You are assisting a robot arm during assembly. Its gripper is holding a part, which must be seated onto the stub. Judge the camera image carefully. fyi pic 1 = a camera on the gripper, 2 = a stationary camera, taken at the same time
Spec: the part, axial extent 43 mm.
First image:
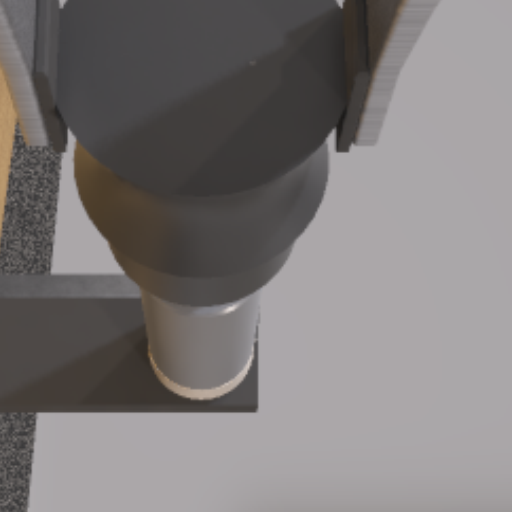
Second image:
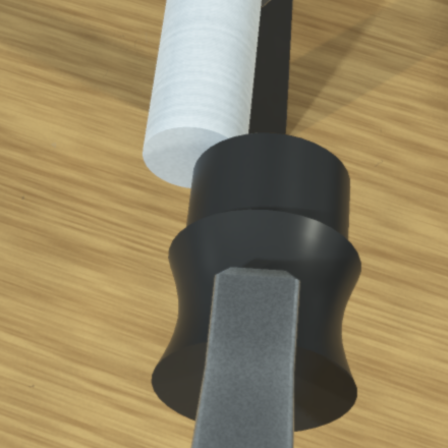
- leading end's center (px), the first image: (201, 215)
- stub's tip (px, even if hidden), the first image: (201, 139)
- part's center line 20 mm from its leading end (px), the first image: (201, 153)
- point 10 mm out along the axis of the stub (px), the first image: (200, 107)
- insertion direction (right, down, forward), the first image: [0.00, 0.28, 0.96]
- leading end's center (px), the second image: (271, 180)
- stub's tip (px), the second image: (194, 158)
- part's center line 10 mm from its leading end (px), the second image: (268, 224)
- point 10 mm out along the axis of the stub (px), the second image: (188, 202)
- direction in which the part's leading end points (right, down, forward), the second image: [0.05, -0.81, 0.58]
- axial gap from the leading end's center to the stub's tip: 4 mm
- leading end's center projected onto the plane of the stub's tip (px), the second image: (273, 164)
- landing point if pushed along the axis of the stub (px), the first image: (201, 226)
